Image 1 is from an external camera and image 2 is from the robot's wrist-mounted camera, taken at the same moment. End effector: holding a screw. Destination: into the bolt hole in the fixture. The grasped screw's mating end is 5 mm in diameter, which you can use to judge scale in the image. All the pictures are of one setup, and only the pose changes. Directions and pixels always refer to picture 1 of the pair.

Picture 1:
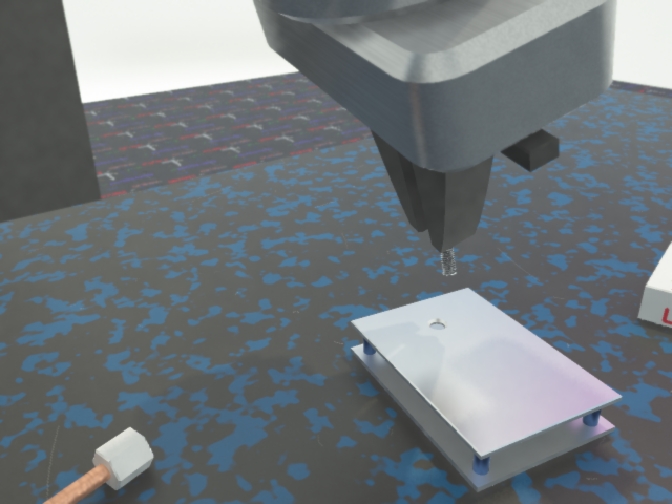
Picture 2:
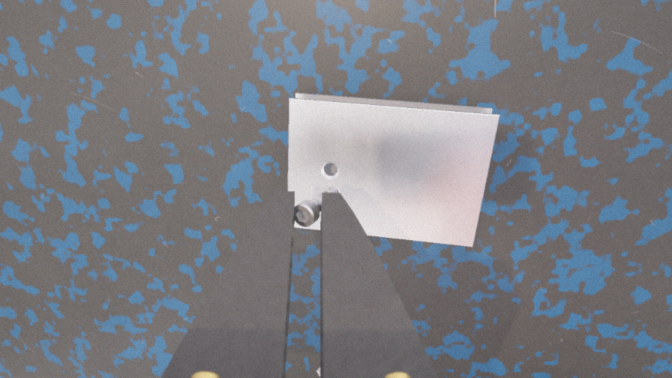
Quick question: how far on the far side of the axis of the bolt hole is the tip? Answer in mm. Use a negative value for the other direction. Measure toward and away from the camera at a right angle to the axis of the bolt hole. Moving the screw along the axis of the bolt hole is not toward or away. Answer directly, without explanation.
-3.3
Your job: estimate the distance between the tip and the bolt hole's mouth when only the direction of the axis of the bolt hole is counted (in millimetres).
23.8

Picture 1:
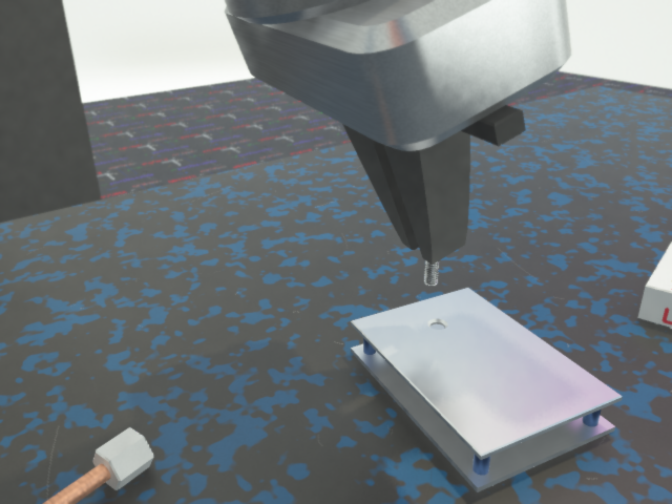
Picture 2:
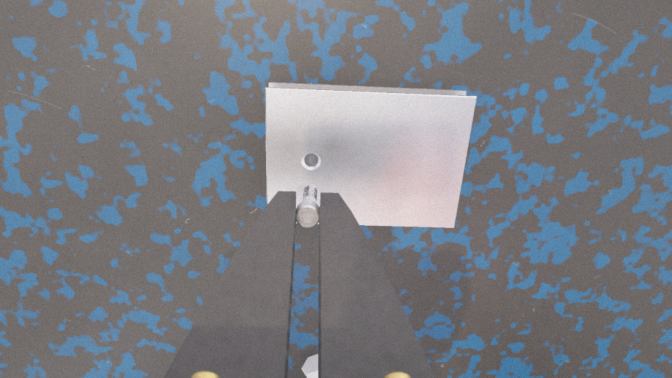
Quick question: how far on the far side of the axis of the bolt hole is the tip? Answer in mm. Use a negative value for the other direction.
-3.0
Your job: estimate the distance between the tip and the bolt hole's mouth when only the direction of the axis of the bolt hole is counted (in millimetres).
19.4

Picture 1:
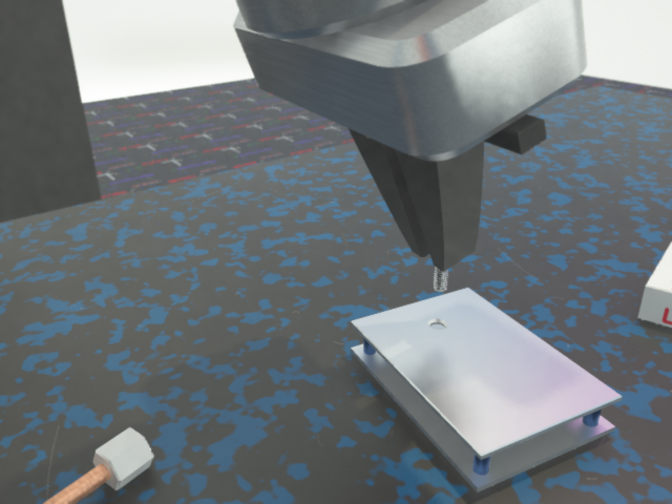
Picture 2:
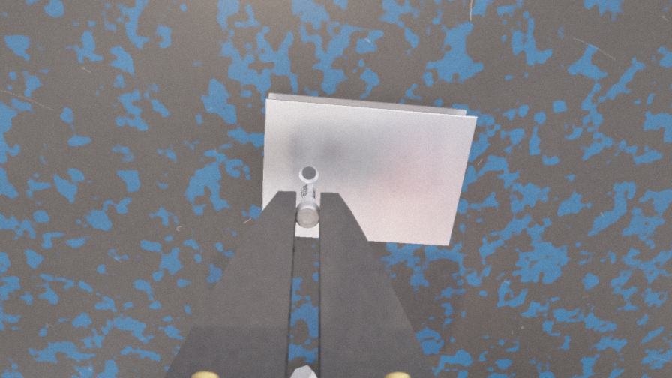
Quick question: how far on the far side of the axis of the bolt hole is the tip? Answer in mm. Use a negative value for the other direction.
0.0
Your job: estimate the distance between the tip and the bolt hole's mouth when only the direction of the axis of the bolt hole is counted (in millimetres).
15.7

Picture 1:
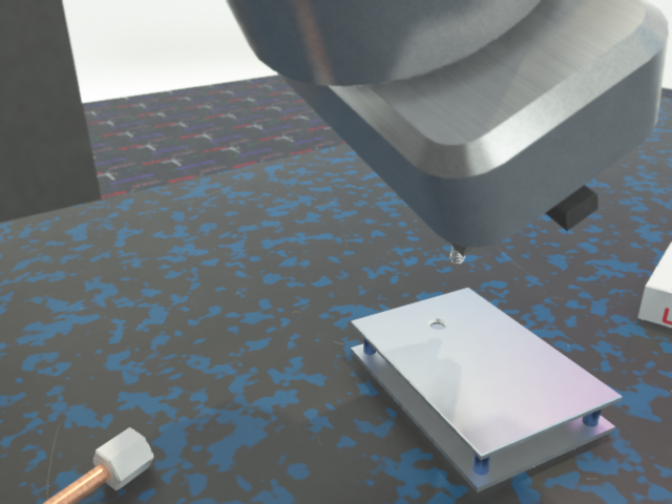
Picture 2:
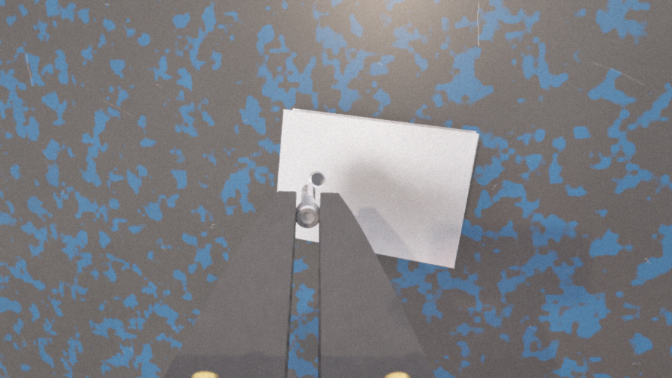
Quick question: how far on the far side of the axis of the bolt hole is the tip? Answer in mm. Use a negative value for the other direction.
-2.2
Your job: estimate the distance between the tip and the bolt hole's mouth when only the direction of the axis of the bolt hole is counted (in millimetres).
29.4

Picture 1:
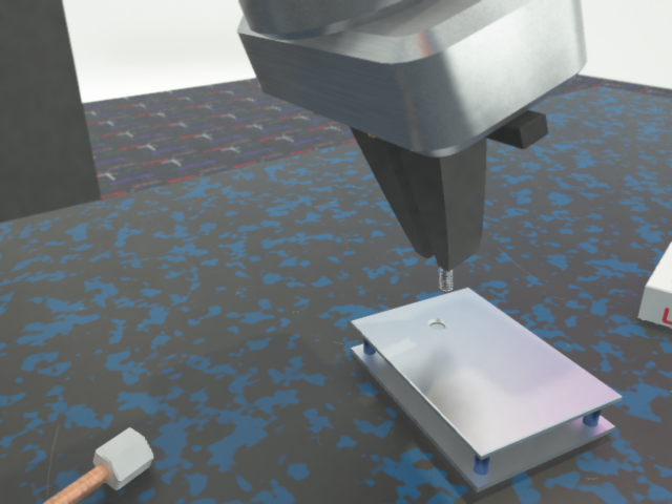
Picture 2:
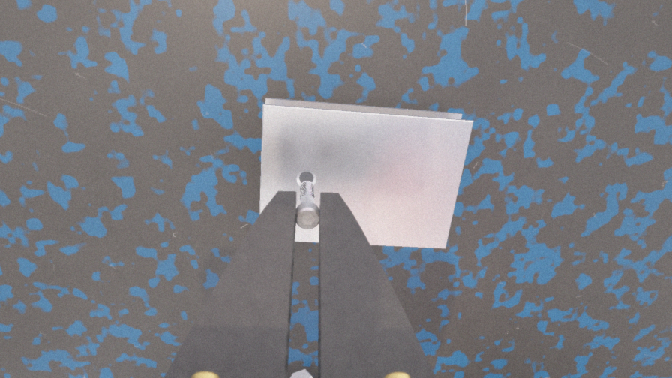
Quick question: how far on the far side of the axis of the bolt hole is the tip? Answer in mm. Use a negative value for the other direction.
1.9
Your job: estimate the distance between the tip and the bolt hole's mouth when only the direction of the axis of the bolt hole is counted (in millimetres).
15.0

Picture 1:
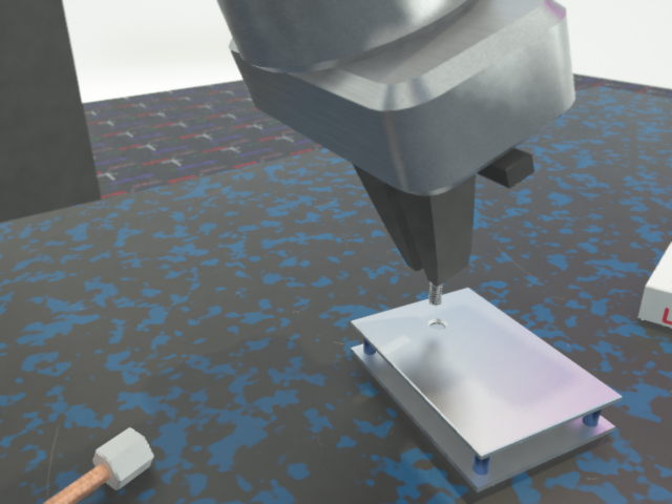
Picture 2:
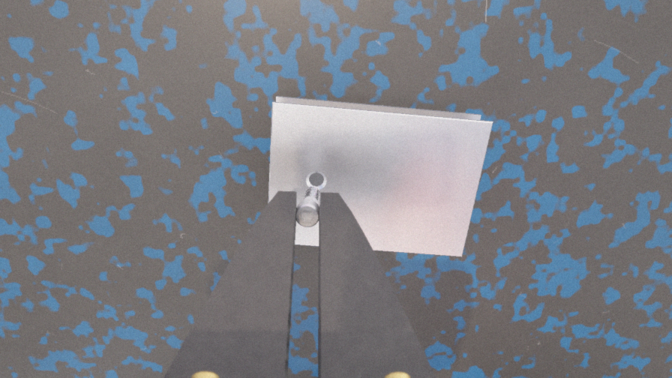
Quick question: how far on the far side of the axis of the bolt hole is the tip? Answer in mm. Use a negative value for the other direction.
0.1
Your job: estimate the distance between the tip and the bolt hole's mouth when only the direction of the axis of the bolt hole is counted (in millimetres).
9.2
